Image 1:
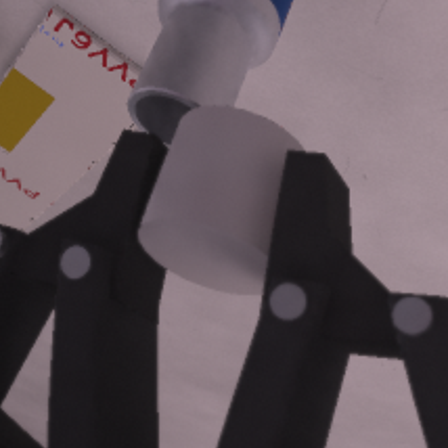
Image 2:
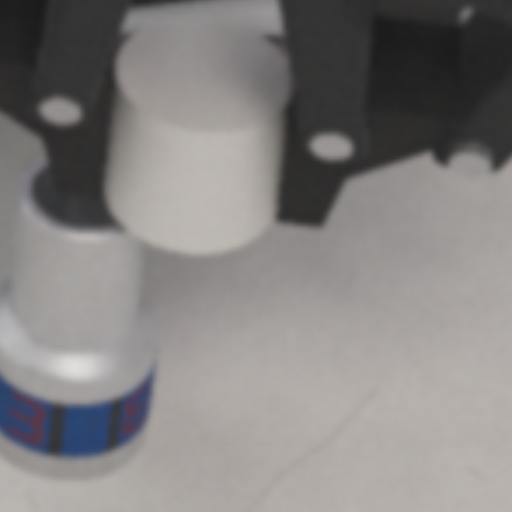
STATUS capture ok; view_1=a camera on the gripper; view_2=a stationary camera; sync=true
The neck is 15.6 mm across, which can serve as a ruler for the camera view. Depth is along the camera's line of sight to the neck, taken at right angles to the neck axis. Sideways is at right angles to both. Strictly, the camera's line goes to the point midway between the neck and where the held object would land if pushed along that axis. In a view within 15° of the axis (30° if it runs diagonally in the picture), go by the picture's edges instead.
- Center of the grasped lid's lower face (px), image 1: (243, 147)
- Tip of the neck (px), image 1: (173, 123)
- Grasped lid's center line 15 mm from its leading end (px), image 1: (216, 234)
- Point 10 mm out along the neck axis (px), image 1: (151, 175)
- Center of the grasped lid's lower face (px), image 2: (189, 195)
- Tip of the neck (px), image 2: (83, 192)
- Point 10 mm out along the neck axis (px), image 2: (89, 128)
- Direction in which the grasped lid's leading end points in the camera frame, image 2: [0.01, 0.80, 0.59]
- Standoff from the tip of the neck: 3 mm
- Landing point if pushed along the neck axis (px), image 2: (187, 211)
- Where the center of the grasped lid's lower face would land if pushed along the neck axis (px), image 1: (248, 134)
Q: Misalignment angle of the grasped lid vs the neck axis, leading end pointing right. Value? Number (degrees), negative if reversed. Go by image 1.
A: -1
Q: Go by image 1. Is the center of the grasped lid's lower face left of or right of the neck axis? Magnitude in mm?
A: Right, 11 mm
